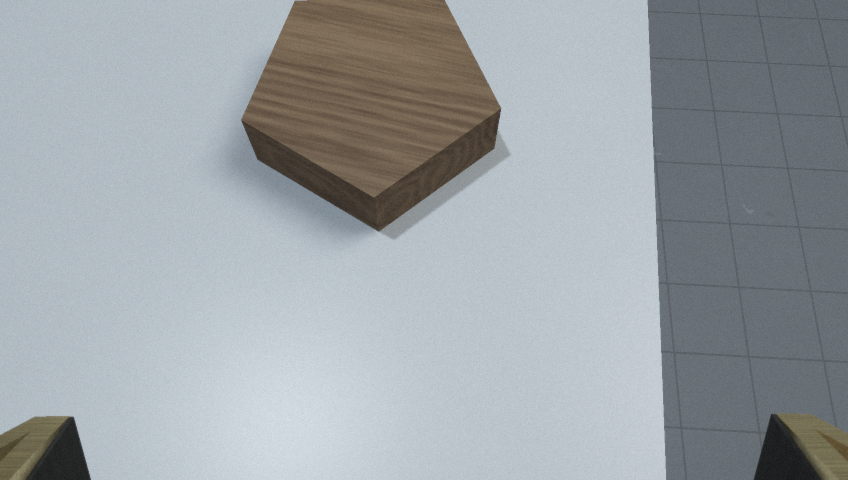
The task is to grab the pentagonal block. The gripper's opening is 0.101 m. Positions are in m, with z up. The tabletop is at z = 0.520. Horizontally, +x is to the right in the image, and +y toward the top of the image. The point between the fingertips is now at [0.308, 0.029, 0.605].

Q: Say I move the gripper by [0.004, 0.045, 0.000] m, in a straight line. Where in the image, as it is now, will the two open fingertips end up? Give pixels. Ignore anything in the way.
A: [157, 193] and [727, 191]

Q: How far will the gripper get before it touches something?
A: All the way
